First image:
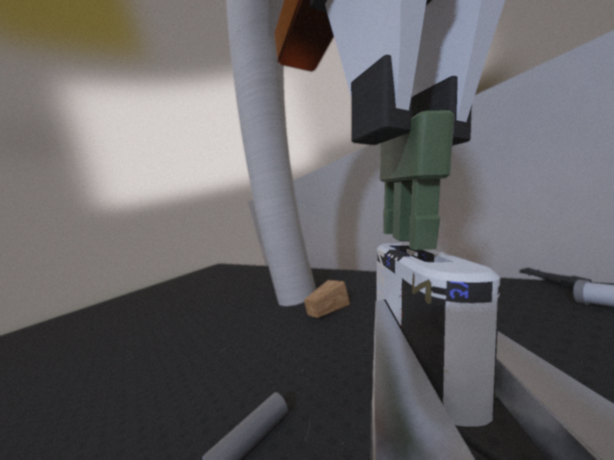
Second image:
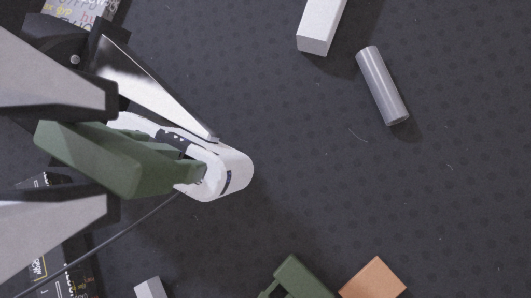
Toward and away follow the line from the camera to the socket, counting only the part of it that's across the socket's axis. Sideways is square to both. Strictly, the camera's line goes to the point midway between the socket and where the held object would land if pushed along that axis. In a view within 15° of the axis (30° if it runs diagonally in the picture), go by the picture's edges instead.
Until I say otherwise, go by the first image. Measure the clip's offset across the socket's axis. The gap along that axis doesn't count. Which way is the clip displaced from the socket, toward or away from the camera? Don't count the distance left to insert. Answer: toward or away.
away
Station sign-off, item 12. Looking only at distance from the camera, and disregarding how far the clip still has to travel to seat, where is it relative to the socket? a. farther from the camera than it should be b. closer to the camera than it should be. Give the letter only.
a
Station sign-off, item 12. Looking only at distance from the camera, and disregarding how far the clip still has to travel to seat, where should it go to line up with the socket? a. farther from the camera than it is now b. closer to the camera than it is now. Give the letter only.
b
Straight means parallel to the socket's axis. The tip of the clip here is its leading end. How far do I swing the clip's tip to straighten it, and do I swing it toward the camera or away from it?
5°, toward the camera
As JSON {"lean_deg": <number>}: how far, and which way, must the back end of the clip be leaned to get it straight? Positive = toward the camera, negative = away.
{"lean_deg": -5}
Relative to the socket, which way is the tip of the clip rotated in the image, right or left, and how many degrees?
Left, 2 degrees
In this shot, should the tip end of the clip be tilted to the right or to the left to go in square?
It should be tilted to the right.
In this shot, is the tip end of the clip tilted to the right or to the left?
It's tilted to the left.
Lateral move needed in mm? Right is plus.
3.3 mm
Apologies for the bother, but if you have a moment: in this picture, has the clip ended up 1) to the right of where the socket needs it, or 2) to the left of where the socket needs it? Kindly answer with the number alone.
2
